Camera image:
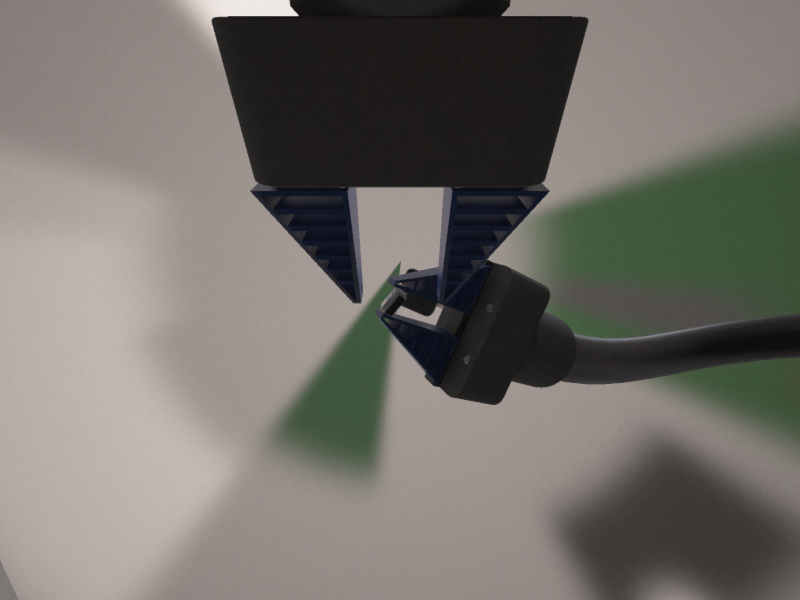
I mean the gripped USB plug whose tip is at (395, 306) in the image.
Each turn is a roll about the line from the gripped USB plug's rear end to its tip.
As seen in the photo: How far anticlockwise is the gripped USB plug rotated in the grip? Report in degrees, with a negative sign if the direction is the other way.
-18

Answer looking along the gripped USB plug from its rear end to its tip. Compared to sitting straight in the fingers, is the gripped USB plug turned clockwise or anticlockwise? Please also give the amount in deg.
18° anticlockwise
